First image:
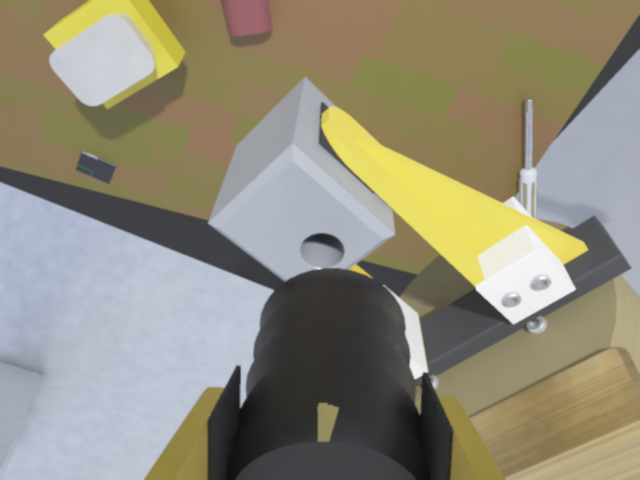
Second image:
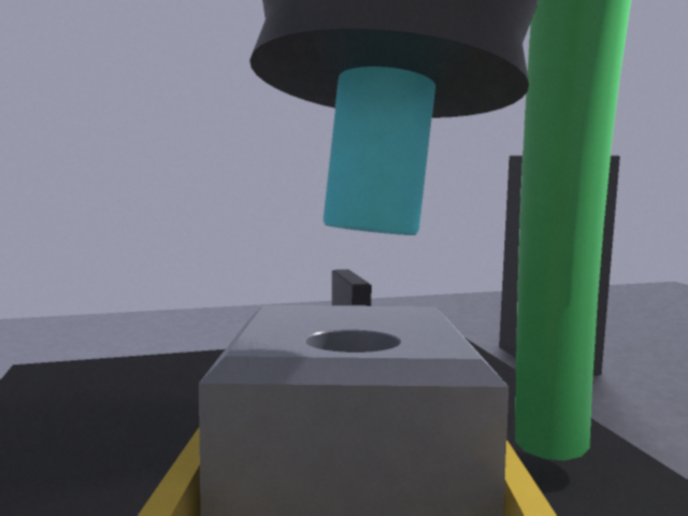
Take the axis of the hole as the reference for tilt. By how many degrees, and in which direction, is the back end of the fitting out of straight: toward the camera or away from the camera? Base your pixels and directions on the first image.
8°, toward the camera
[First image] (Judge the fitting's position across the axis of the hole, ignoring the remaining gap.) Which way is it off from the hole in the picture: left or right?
Right
